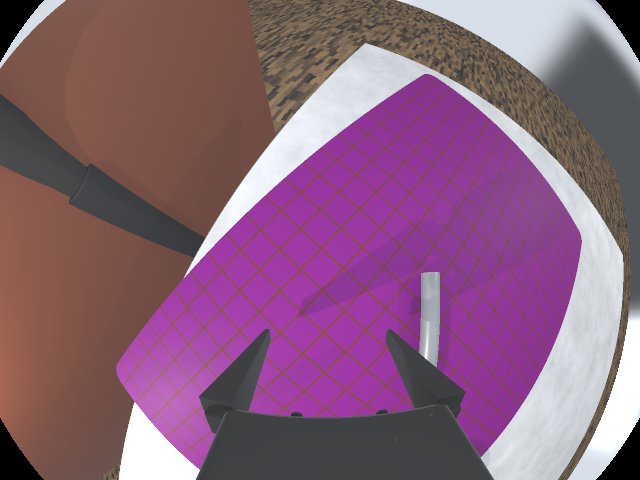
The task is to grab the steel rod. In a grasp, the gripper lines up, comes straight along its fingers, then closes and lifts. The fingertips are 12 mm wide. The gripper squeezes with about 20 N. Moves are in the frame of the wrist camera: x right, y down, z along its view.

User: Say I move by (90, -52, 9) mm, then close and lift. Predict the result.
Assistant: The fingers miss it, and close on air.
